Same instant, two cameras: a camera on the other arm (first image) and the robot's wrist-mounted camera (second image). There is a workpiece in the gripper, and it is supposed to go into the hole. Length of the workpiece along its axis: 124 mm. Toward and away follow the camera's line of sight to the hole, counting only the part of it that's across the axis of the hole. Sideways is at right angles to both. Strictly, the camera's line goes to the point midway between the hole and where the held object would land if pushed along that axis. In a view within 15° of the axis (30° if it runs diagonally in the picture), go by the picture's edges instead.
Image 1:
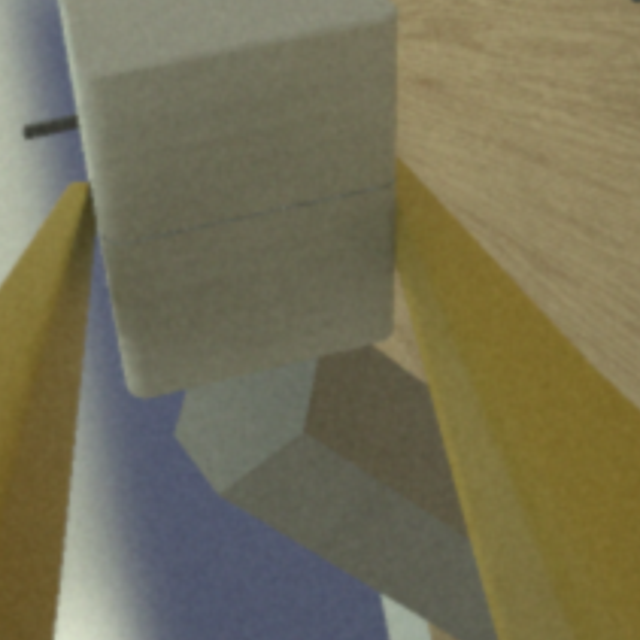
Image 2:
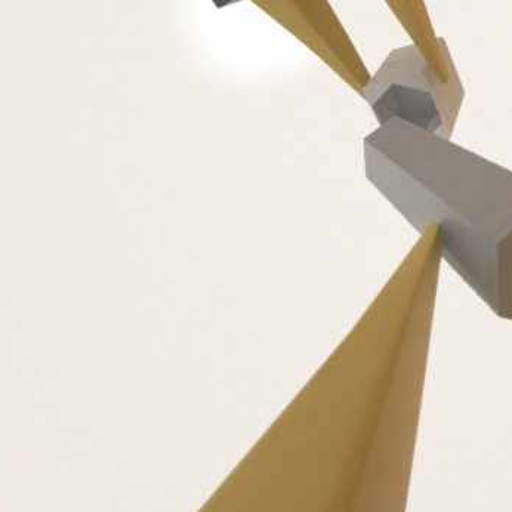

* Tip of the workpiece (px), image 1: (248, 375)
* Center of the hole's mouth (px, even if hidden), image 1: (227, 253)
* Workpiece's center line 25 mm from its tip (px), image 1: (346, 441)
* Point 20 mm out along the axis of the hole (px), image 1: (235, 345)
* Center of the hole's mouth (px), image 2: (407, 114)
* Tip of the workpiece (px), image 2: (397, 152)
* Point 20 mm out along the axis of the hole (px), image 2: (397, 135)
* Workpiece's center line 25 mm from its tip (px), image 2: (415, 165)
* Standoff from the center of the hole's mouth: 31.7 mm
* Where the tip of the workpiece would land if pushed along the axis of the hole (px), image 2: (413, 118)
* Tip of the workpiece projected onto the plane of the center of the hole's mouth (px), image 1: (236, 236)
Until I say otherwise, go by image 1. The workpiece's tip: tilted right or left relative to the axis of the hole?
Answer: Left
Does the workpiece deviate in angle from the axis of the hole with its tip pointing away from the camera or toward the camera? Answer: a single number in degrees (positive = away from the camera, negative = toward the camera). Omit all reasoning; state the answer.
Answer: 0
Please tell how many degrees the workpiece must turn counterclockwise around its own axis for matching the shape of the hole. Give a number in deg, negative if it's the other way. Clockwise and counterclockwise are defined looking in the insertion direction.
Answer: 21
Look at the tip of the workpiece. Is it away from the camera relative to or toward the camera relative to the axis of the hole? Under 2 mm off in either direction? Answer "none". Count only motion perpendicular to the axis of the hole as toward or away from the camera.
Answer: Away
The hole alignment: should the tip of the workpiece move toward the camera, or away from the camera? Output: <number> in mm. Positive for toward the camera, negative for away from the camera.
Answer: 3.5
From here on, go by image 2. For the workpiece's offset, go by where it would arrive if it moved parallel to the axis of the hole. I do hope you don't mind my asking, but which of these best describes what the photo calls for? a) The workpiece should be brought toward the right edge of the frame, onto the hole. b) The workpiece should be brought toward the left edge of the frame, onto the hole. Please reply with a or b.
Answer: b
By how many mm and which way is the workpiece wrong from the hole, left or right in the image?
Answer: 3.8 mm right
